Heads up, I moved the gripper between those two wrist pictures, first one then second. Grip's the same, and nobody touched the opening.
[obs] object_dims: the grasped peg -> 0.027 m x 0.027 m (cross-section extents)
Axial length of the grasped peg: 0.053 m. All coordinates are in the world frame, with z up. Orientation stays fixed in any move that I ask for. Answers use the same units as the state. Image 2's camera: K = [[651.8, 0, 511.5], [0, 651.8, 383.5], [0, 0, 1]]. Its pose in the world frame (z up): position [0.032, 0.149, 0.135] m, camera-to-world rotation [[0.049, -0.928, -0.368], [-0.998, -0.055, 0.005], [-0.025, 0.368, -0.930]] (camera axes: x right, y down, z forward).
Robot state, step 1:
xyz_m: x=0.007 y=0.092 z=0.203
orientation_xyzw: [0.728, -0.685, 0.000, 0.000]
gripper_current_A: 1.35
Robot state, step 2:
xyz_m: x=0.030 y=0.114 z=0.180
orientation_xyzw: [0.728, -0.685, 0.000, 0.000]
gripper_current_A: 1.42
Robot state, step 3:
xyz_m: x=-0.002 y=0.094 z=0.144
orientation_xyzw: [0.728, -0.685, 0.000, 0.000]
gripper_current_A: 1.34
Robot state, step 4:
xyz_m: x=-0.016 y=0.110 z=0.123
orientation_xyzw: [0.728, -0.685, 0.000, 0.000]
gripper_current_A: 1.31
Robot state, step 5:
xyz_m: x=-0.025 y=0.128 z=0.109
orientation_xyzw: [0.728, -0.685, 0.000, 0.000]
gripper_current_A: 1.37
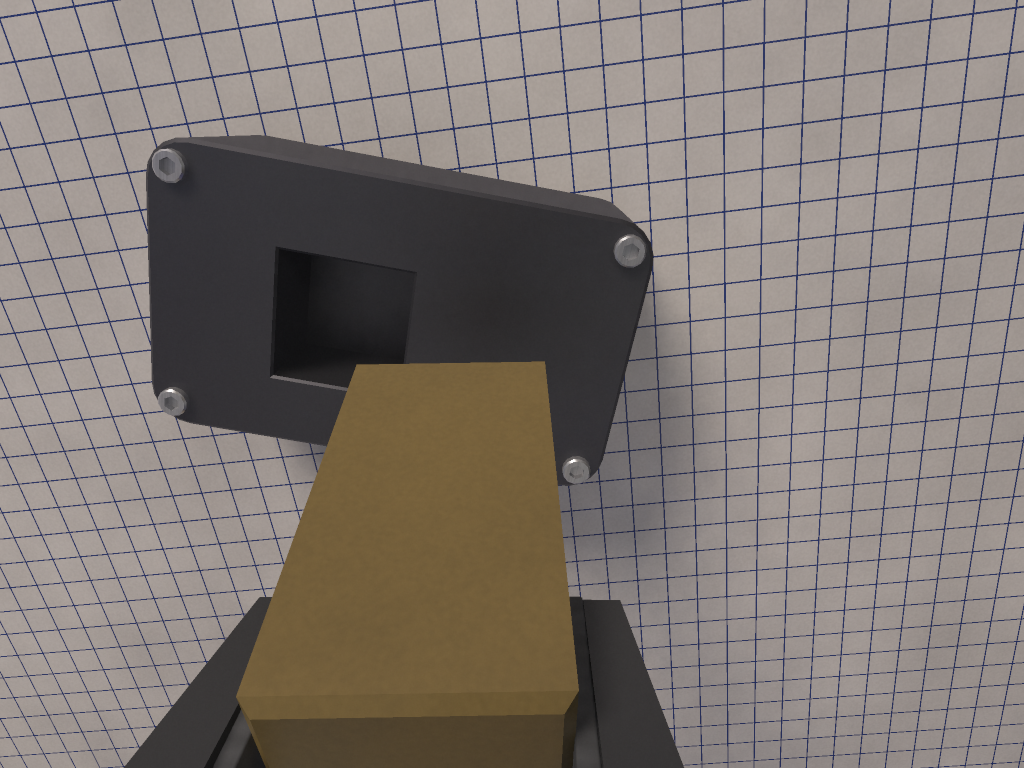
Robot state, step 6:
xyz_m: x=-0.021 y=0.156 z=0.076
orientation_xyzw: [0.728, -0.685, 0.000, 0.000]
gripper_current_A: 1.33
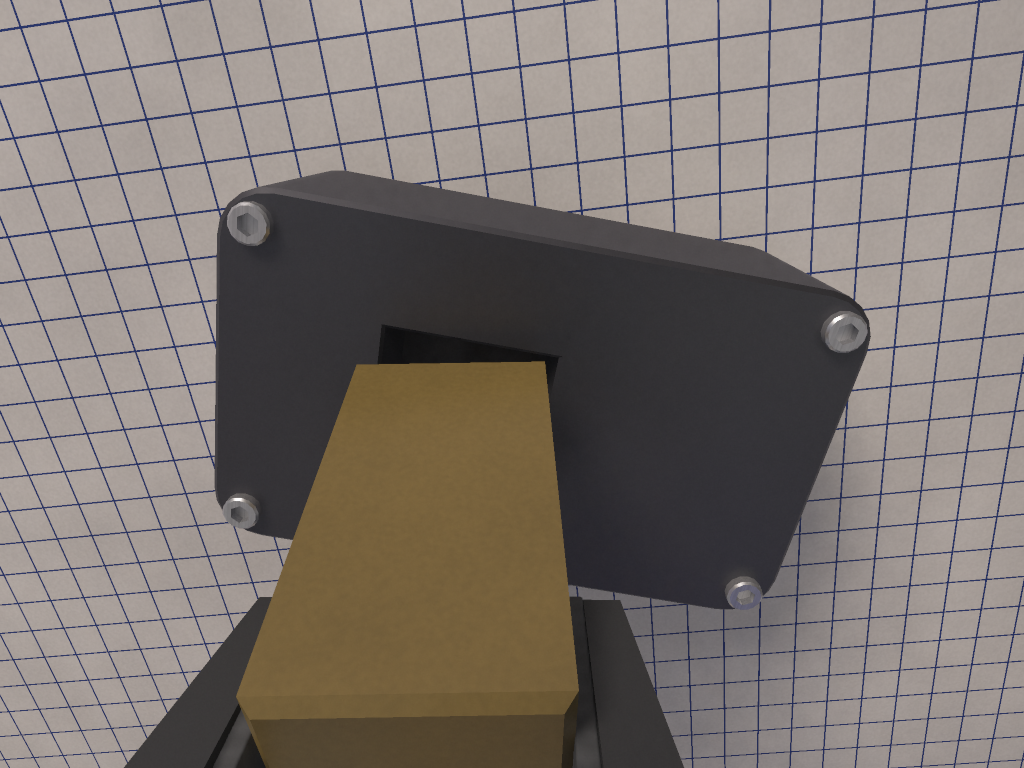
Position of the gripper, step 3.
x=-0.002 y=0.094 z=0.144
